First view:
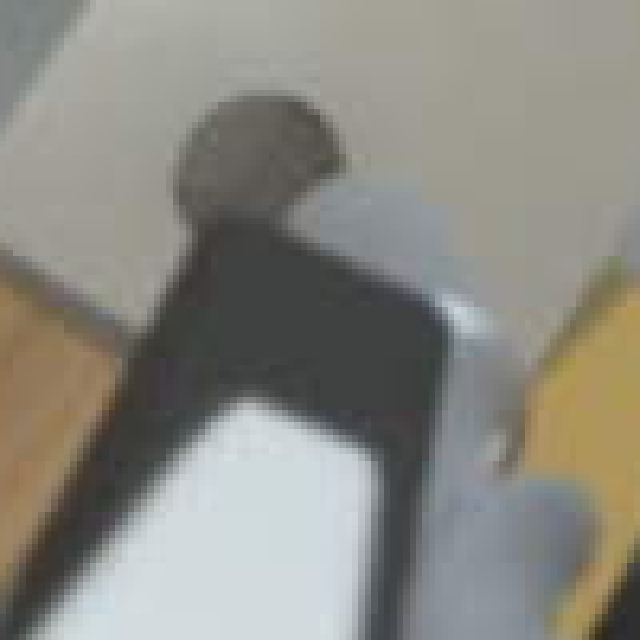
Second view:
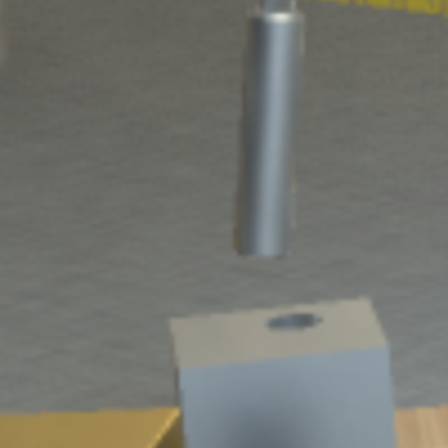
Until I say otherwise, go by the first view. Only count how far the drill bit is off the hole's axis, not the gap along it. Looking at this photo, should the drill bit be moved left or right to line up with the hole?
It should be moved left.

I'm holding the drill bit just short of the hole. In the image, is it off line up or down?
down

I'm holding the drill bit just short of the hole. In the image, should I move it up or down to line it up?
up

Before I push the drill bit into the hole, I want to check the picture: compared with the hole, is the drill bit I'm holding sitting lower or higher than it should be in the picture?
lower

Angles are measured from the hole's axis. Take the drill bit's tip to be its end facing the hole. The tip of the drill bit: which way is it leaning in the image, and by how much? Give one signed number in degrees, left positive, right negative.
-8°

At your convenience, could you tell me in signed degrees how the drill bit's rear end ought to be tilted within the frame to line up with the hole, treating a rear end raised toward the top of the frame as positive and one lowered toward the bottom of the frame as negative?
-4°

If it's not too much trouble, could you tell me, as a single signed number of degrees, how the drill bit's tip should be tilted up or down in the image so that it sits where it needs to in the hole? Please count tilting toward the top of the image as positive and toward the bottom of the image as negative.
+4°
